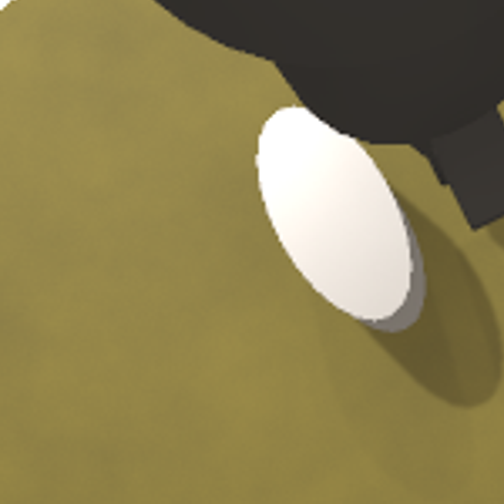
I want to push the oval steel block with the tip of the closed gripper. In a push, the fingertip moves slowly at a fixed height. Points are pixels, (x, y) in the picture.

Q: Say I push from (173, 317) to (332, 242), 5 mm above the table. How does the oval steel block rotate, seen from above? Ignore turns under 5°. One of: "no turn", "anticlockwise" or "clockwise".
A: no turn
